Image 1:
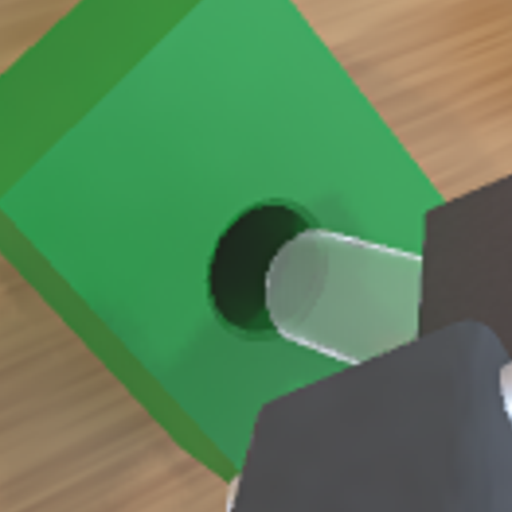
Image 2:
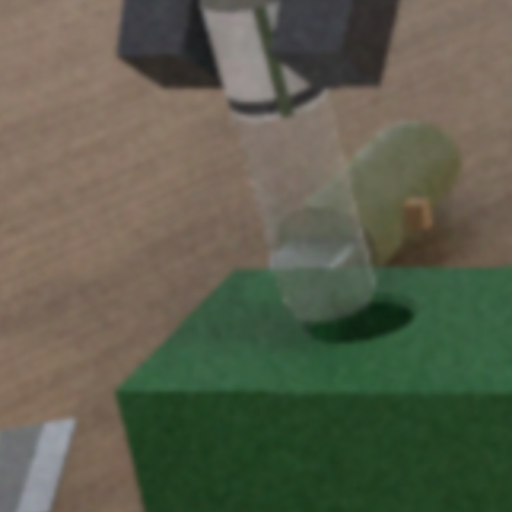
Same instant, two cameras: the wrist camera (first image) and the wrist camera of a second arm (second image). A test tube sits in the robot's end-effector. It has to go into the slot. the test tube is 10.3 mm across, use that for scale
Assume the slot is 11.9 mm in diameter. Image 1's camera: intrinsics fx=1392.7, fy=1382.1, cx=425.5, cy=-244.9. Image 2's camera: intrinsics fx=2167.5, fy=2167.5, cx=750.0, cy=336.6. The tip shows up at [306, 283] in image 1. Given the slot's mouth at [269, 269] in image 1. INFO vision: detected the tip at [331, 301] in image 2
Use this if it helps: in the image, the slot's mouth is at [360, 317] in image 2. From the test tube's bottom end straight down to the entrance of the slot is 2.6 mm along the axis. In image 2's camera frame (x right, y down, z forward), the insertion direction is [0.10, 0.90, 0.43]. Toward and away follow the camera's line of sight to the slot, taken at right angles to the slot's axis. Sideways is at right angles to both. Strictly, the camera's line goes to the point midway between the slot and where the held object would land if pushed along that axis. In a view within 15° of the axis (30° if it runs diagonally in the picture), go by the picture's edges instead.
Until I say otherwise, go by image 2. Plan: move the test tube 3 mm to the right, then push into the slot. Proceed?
No. Tilt the test tube's tail end 3° to the right and 3° further from the camera, pivoting on its tip. Then make that move, and push it straight in.

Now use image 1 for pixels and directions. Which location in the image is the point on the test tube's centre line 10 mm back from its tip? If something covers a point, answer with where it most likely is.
[368, 304]

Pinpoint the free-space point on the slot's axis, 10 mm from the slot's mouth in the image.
[322, 293]

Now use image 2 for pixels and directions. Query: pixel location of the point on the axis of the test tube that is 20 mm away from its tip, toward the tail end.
[289, 140]

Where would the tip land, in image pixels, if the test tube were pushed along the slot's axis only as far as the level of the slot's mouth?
[335, 322]

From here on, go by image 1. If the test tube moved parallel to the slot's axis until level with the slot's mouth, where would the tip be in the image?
[292, 277]
